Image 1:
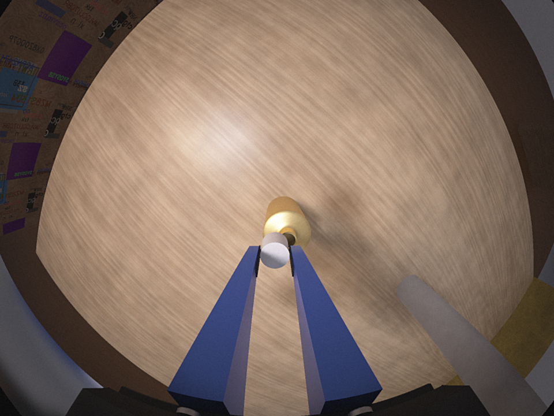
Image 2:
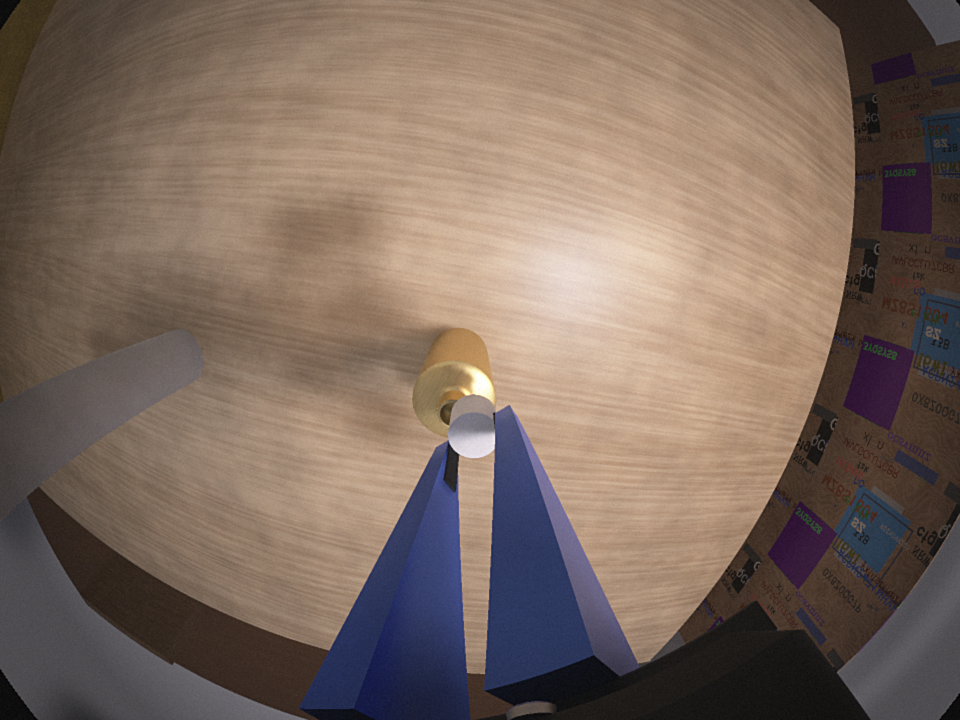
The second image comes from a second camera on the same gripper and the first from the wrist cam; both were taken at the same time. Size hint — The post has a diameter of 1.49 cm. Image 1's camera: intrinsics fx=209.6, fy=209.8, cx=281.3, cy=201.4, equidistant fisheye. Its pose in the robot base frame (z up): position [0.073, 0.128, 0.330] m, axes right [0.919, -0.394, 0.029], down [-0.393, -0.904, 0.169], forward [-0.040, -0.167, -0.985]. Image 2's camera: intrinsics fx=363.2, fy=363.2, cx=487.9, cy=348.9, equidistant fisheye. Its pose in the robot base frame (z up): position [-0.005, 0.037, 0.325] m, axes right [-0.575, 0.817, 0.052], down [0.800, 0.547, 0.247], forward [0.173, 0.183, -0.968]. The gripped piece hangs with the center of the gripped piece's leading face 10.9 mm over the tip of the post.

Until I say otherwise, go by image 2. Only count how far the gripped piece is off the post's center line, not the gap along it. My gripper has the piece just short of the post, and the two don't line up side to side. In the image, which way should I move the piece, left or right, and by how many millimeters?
Left, 9.5 mm
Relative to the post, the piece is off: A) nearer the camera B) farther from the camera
A
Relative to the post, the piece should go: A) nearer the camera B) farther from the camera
B
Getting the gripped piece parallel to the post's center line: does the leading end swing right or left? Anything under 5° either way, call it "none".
none
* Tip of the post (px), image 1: (288, 240)
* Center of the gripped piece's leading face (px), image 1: (274, 244)
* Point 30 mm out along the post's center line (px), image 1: (290, 255)
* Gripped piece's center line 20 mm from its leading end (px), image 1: (274, 255)
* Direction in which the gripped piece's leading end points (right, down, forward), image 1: [-0.03, -0.20, 0.98]
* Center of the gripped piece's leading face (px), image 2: (473, 415)
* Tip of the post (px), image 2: (452, 414)
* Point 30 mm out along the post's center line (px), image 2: (449, 445)
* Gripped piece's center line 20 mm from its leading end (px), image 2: (473, 435)
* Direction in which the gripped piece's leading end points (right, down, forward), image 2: [-0.04, -0.22, 0.98]
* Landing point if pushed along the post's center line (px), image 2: (473, 405)
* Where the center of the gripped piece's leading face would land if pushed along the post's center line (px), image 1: (274, 239)
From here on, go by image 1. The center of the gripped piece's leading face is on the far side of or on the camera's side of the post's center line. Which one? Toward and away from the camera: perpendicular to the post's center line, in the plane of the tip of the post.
Camera's side
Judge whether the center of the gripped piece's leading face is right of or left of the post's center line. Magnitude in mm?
Left, 10.5 mm
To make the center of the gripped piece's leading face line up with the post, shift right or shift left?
Right
